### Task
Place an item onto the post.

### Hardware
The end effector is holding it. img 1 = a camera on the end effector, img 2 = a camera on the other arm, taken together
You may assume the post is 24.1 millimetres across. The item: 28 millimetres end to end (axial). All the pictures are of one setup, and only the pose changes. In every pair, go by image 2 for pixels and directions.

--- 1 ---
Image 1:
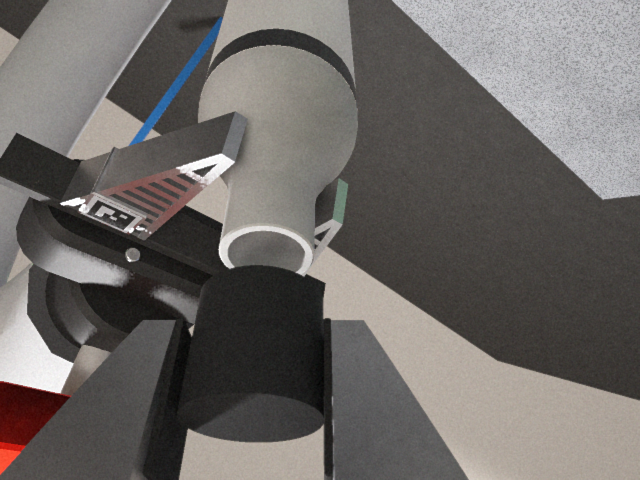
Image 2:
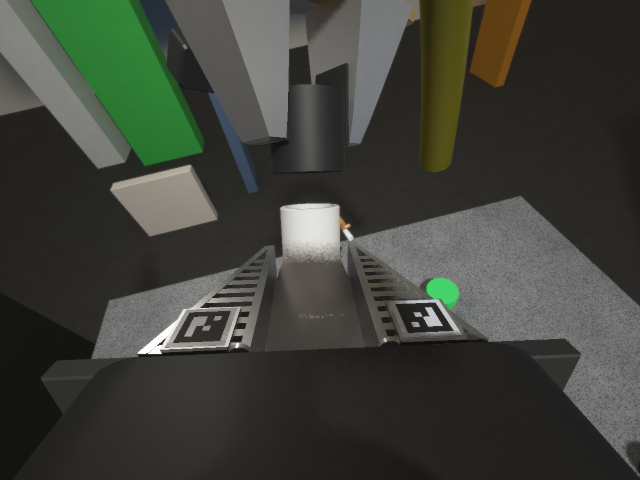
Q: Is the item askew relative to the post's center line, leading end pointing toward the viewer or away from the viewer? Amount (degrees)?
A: 0°
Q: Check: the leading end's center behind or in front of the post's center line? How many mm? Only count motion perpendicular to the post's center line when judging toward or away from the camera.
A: 0.0 mm
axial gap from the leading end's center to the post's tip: 13.1 mm

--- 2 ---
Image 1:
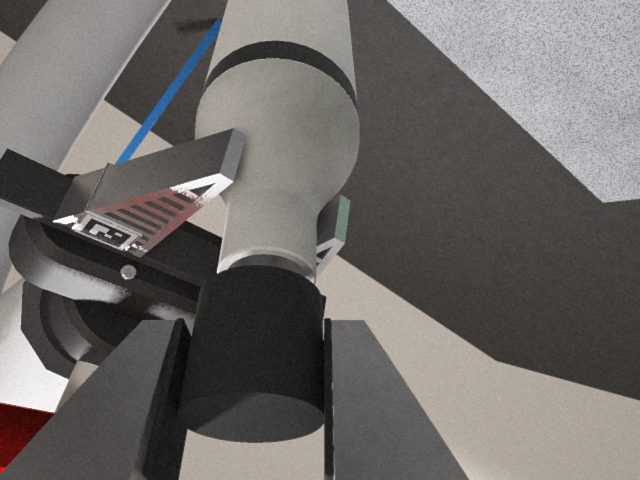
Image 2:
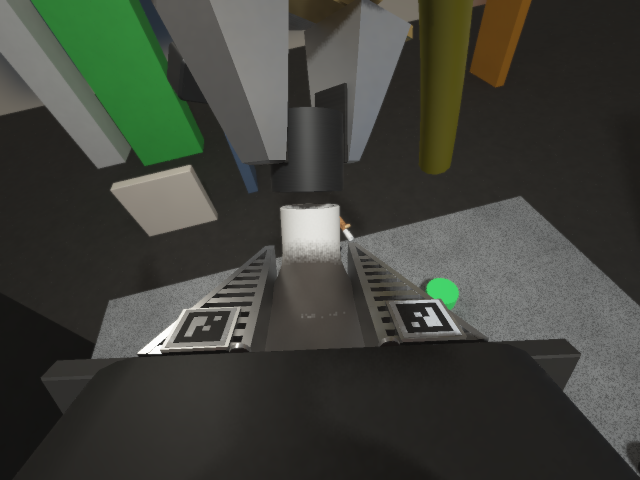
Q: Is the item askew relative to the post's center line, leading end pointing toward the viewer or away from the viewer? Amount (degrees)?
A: 0°
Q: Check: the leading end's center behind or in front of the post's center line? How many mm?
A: 0.5 mm in front
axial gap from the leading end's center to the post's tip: 6.1 mm

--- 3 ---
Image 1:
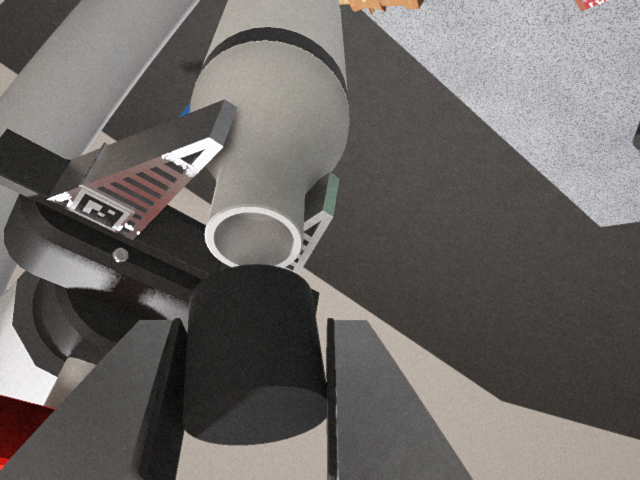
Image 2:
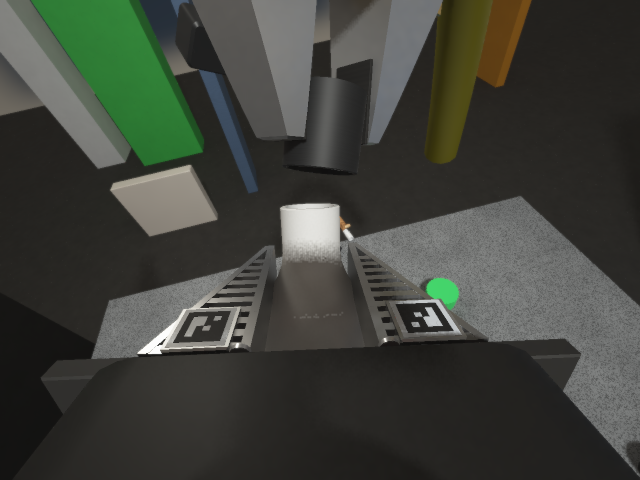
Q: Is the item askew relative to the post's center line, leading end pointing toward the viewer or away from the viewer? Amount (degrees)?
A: 3° toward
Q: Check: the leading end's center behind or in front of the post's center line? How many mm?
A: 4.5 mm in front
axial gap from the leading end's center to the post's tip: 13.5 mm

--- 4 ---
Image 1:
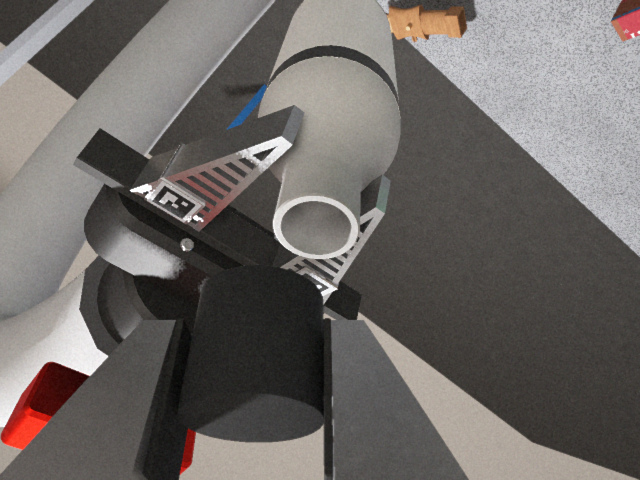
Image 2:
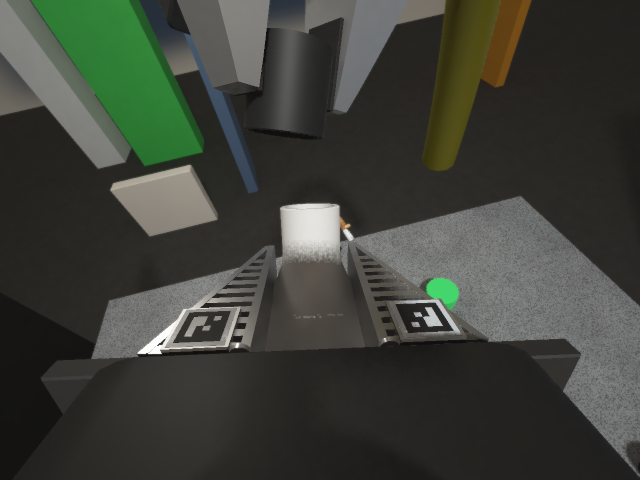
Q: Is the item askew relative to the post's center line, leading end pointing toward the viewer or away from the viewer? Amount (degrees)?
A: 3° away
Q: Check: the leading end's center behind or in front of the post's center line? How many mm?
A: 6.0 mm in front
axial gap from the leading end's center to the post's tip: 26.6 mm

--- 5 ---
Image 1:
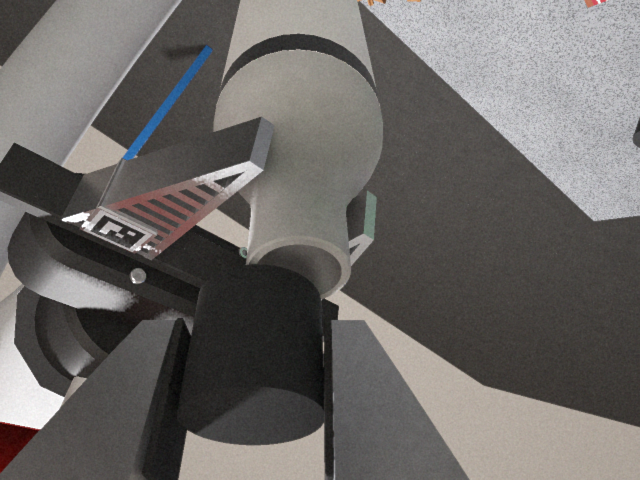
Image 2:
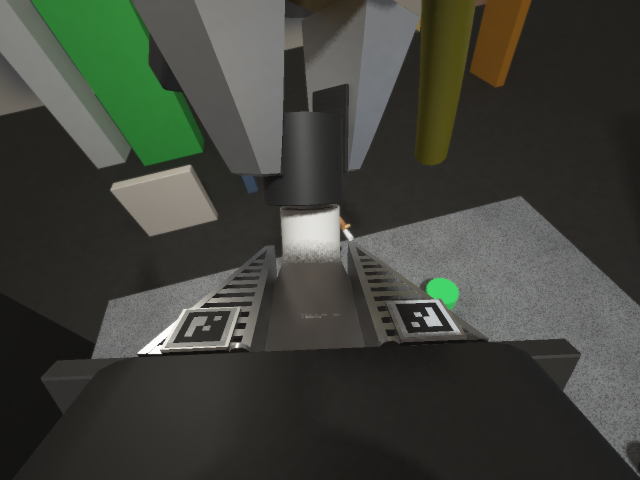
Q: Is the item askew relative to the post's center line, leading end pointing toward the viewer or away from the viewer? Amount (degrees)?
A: 0°
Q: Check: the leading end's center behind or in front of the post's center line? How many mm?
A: 11.4 mm in front
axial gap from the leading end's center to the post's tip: 2.6 mm

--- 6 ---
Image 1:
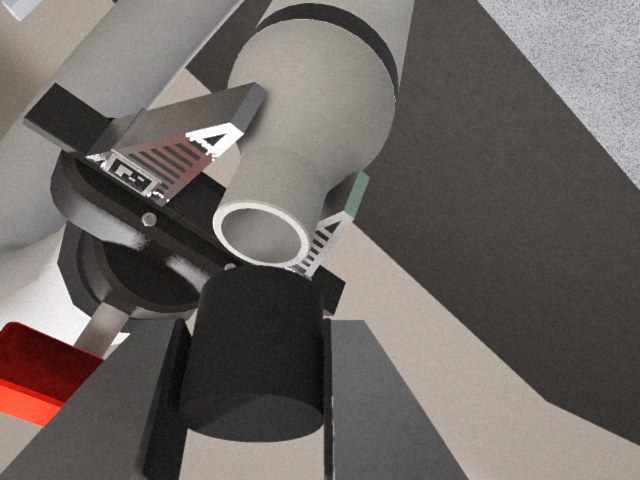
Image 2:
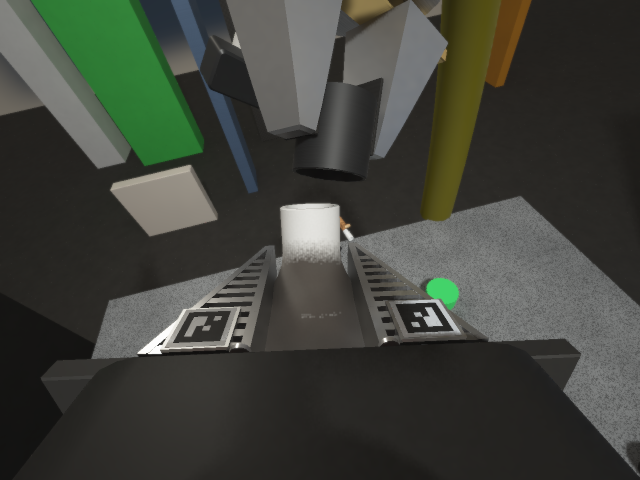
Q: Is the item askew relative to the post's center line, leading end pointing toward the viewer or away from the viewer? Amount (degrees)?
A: 8° toward
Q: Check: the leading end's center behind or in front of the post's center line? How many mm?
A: 4.3 mm in front
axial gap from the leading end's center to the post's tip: 11.7 mm
